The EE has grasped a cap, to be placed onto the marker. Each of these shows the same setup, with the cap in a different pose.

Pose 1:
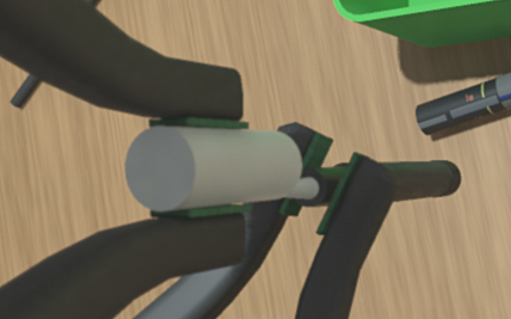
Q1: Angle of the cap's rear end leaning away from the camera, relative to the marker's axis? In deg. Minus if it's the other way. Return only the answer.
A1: 0
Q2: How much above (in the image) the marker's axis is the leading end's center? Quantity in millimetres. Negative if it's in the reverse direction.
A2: +4.0
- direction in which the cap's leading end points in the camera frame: [0.39, -0.02, 0.92]

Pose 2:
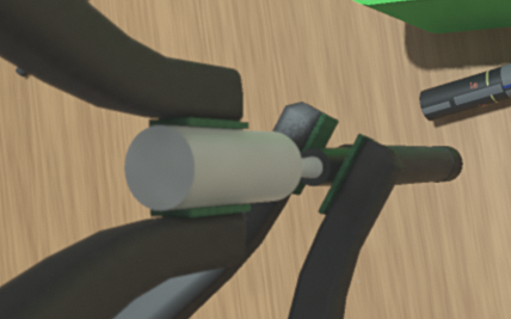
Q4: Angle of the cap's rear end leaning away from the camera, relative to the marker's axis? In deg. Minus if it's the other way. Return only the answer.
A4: 0
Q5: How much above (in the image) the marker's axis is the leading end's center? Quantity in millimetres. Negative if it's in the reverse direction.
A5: +0.4
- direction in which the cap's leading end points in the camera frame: [0.40, -0.01, 0.92]

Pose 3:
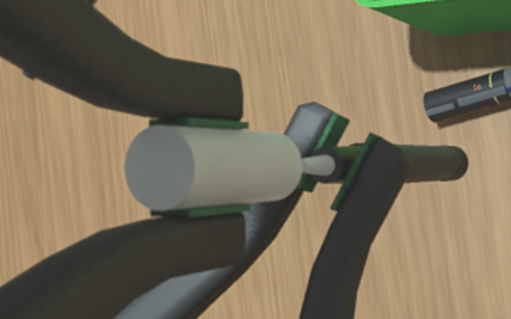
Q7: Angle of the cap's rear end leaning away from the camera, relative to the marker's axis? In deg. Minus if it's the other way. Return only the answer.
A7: 0
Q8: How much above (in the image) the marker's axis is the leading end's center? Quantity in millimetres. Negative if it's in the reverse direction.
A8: 0.0
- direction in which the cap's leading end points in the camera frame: [0.40, -0.01, 0.92]

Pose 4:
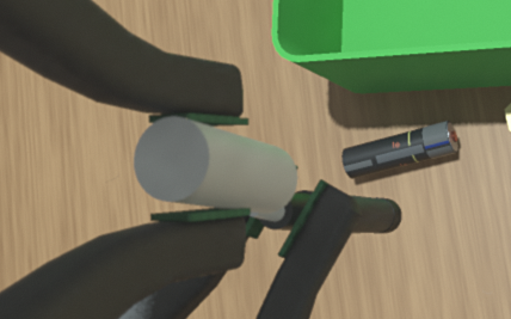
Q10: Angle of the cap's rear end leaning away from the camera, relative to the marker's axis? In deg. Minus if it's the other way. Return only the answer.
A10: +1
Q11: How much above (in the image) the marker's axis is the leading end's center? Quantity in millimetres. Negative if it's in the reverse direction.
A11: +5.1
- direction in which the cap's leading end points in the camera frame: [0.31, 0.09, 0.95]
